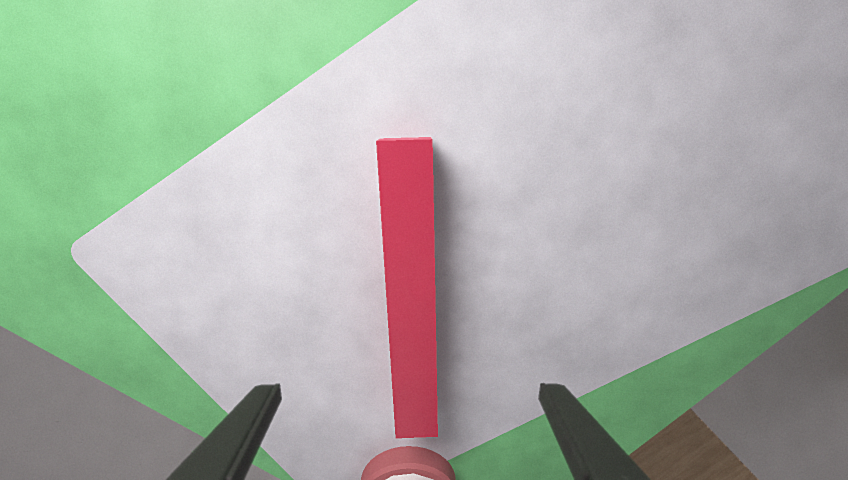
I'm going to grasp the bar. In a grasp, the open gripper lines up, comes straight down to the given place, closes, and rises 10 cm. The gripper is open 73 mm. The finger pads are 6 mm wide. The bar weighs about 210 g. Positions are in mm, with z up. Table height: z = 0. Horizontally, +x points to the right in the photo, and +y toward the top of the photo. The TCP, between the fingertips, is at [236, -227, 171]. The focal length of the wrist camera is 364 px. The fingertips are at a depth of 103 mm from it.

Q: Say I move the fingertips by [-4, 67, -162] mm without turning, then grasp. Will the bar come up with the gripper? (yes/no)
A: no

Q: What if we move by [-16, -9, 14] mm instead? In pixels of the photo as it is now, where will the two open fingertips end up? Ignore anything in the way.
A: [201, 461] and [490, 459]

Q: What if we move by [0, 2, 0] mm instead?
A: [280, 386] and [539, 385]

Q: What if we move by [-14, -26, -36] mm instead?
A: [286, 381] and [469, 381]
